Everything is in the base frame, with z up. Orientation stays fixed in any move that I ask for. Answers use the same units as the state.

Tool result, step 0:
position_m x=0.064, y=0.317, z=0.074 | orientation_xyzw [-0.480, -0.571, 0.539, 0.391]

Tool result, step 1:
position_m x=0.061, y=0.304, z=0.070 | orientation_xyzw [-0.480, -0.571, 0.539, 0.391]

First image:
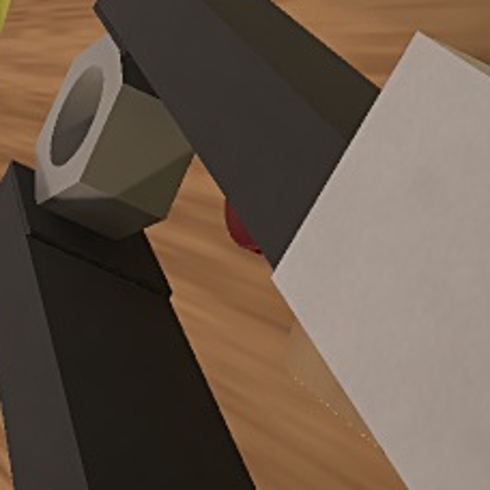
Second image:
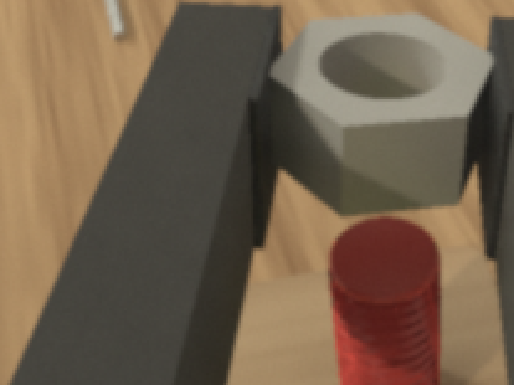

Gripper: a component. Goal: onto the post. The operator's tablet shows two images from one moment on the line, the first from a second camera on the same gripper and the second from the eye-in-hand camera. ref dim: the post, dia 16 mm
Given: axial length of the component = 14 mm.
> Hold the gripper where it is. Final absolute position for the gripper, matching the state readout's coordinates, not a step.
x=0.061, y=0.304, z=0.070
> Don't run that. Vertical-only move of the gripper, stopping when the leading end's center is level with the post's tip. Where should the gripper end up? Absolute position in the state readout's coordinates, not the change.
x=0.061, y=0.304, z=0.056
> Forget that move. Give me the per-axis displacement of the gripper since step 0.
x=-0.003, y=-0.013, z=-0.004
